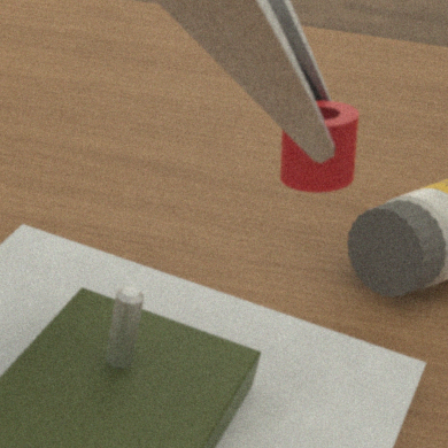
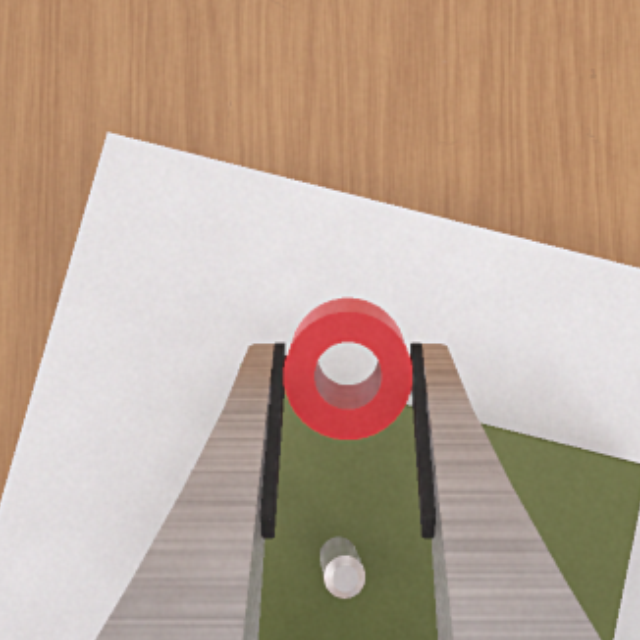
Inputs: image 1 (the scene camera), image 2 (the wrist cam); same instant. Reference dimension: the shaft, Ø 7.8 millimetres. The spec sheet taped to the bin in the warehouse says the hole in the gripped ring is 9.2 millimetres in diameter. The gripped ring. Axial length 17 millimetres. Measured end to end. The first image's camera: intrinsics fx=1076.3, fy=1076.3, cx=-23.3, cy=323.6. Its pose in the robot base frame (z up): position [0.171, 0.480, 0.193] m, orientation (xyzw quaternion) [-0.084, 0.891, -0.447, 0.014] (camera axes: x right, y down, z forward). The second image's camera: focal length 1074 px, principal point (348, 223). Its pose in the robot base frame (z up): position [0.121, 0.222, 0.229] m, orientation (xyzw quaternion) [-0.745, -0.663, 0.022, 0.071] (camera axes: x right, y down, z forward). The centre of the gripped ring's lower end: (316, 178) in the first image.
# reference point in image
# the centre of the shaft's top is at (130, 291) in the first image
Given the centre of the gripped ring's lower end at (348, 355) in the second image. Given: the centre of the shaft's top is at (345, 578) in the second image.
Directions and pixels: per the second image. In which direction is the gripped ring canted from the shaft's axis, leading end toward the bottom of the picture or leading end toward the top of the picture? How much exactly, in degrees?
Up, 10 degrees
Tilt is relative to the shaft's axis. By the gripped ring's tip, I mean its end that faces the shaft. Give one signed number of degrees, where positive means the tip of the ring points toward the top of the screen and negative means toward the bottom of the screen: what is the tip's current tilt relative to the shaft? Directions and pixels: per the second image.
10
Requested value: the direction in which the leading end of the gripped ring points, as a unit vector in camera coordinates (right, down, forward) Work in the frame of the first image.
[0.11, 0.86, 0.51]
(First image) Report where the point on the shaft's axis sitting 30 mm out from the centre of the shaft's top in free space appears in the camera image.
(146, 197)
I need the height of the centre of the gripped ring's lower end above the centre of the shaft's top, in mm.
43 mm
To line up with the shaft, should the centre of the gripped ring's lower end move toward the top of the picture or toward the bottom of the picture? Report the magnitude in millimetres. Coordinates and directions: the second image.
Down, 41 mm
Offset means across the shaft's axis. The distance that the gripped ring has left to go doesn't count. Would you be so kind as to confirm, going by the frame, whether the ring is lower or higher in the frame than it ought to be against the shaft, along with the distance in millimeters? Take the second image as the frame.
Higher, 41 mm
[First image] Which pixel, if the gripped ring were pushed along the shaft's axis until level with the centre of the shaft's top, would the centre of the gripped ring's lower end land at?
(278, 316)
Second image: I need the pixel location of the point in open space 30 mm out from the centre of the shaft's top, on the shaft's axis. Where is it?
(356, 614)
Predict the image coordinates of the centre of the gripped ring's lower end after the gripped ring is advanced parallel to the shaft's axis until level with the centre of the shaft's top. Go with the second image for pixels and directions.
(334, 358)
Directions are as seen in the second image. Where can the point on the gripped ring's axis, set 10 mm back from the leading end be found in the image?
(348, 366)
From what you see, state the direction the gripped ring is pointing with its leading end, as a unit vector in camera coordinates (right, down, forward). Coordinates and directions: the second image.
[0.00, -0.05, 1.00]
